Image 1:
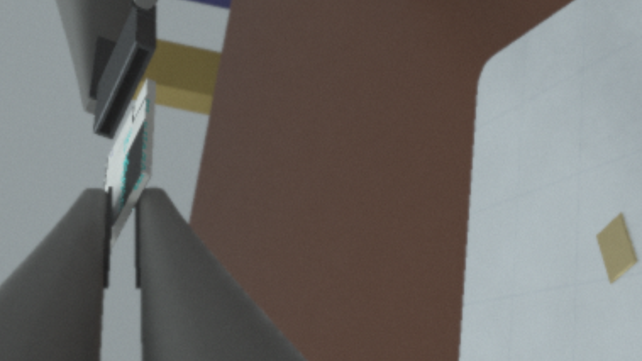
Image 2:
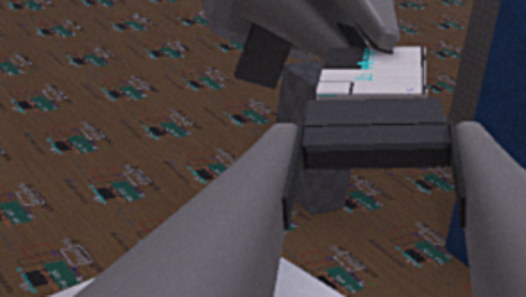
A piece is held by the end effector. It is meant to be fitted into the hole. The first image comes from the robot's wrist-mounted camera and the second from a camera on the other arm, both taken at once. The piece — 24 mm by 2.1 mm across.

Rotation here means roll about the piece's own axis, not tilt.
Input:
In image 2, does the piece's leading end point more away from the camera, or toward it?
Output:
toward
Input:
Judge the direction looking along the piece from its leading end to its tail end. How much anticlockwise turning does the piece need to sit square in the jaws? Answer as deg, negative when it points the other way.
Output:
-22
